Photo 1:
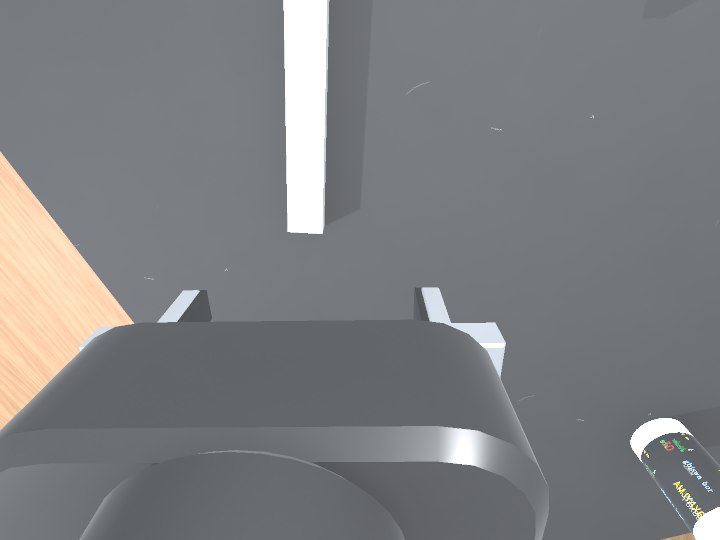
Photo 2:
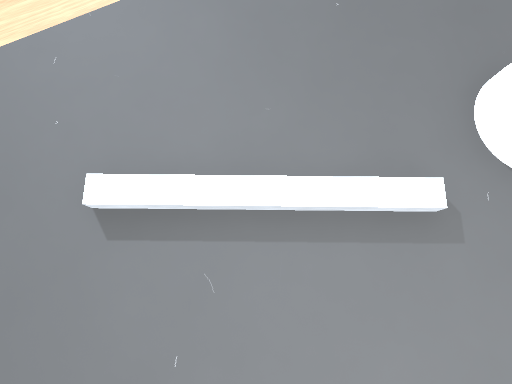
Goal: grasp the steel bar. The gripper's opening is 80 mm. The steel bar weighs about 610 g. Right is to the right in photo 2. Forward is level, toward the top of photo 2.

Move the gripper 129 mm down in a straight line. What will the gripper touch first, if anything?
The table
